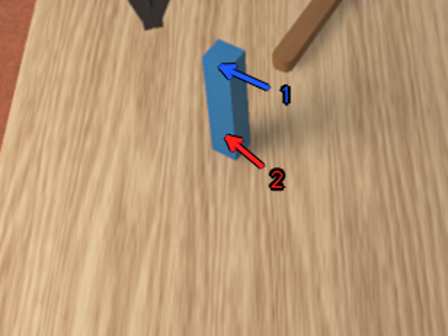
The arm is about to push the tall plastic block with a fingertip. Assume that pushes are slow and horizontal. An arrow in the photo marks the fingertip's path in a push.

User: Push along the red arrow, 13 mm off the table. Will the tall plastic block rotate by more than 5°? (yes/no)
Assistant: yes
